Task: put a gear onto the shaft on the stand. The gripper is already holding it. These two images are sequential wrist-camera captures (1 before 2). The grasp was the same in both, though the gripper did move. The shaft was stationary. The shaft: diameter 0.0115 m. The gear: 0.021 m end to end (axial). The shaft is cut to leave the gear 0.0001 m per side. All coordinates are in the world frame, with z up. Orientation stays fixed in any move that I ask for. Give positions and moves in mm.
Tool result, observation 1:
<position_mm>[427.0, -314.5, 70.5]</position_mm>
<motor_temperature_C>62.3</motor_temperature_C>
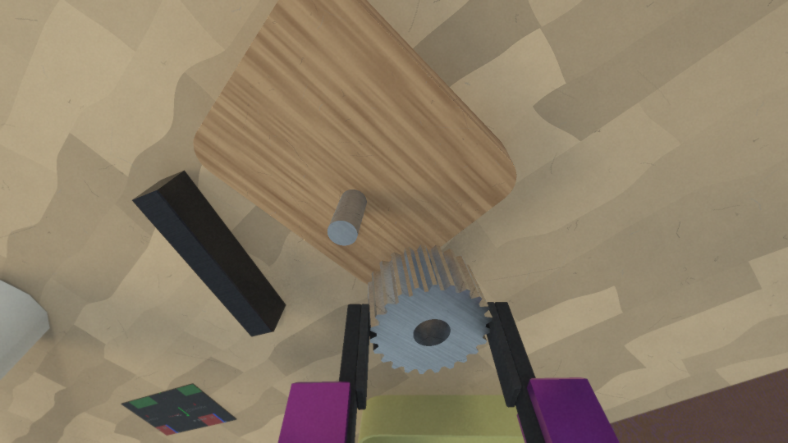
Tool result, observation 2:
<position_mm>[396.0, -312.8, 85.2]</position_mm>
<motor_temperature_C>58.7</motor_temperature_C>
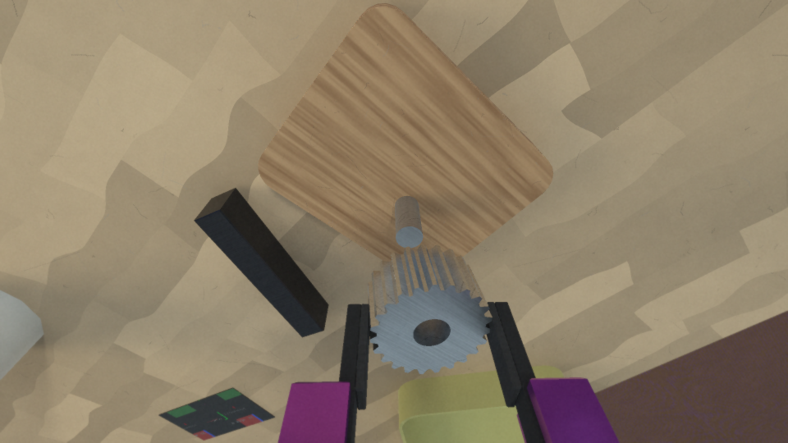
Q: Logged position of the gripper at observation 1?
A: [427.0, -314.5, 70.5]
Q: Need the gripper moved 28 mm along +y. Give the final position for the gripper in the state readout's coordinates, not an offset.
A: [396.0, -284.8, 85.2]
